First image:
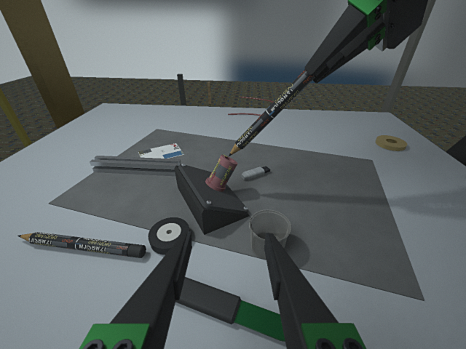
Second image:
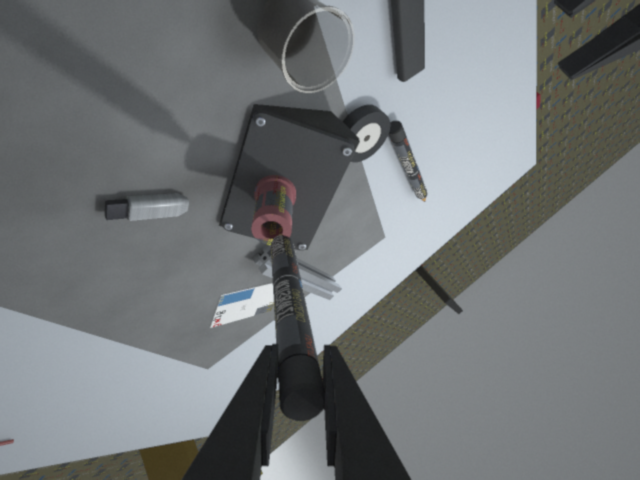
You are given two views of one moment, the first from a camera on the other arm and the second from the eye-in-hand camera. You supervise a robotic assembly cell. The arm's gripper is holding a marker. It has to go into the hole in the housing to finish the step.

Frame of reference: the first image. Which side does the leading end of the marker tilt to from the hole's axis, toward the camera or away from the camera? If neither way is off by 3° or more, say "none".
away
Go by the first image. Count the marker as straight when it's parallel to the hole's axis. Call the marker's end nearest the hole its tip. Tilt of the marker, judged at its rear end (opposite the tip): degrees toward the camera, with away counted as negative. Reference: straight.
16°
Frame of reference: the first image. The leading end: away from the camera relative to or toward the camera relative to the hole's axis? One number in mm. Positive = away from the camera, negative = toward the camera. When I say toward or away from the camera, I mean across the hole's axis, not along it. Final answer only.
-5
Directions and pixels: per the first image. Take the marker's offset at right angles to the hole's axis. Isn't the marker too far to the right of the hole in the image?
No
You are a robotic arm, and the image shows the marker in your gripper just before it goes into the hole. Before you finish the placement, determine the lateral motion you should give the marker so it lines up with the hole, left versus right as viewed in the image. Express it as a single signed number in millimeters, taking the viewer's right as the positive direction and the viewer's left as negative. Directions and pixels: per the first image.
+3 mm
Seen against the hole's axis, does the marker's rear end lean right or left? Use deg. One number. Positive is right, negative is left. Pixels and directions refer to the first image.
14
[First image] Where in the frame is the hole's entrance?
(229, 159)
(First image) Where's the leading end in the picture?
(228, 155)
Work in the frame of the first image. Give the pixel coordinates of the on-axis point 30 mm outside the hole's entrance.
(240, 139)
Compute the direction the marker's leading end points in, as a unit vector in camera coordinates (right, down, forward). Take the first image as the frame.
[-0.65, 0.60, 0.48]
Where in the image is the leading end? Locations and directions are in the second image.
(280, 234)
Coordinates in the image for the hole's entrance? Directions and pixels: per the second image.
(271, 230)
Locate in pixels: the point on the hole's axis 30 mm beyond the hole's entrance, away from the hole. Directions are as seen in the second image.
(268, 263)
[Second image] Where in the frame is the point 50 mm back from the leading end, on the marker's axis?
(284, 266)
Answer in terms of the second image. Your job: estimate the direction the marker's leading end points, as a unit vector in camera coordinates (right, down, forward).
[-0.13, -0.33, 0.93]
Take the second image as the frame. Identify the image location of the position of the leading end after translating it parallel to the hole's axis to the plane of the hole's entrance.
(281, 229)
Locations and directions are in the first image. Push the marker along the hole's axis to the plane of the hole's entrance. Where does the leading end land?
(227, 159)
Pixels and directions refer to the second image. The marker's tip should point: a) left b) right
b
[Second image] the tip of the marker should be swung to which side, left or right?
right
